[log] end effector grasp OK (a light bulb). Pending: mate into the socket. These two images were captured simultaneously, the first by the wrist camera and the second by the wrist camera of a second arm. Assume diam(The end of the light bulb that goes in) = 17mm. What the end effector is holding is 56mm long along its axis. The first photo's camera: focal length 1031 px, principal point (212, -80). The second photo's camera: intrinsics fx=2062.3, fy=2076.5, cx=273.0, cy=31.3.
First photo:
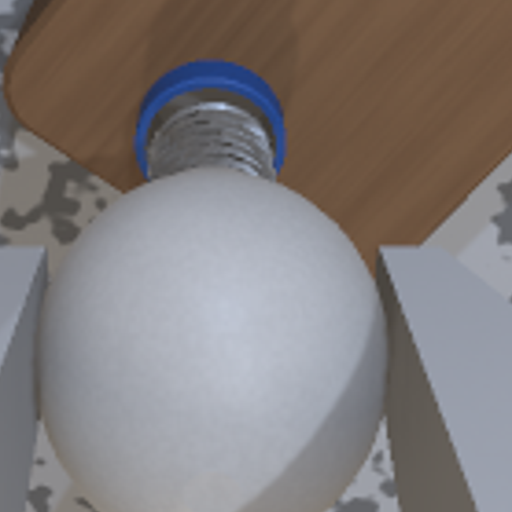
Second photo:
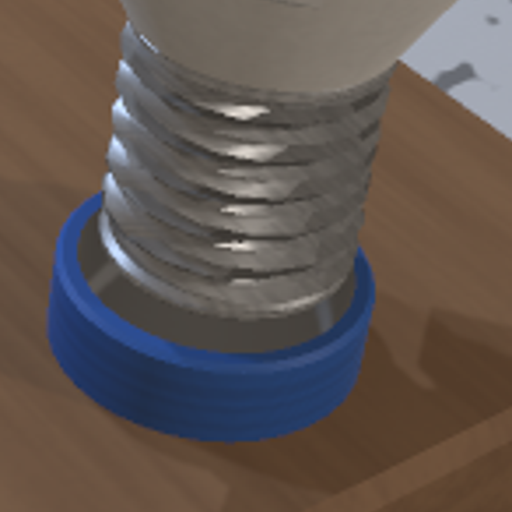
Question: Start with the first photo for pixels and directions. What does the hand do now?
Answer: It's lined up and straight, so guide it straight in.
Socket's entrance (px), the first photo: (210, 147)
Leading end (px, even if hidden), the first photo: (212, 154)
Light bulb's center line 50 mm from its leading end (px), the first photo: (212, 443)
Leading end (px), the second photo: (225, 243)
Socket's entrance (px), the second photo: (217, 261)
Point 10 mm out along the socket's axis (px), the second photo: (240, 131)
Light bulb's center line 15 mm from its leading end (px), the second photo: (260, 42)
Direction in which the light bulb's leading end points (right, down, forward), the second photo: [-0.15, 0.85, 0.50]
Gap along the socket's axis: 1.4 mm
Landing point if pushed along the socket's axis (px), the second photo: (222, 260)
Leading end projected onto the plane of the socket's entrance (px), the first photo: (212, 148)
